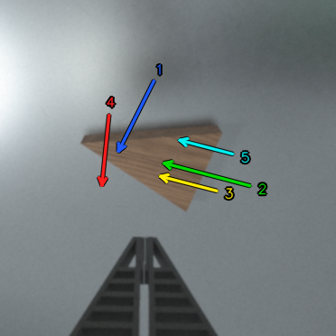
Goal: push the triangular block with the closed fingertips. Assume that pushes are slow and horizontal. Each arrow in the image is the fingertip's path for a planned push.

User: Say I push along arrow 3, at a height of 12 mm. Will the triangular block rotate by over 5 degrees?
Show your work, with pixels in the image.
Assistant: The push goes from [216, 190] to [160, 176].
In the image, it goes mostly left.
The center of mass is at [162, 160].
The push's line passes below the center of mass.
Pushing left, below the center of mass, turns it clockwise.
Answer: Yes.
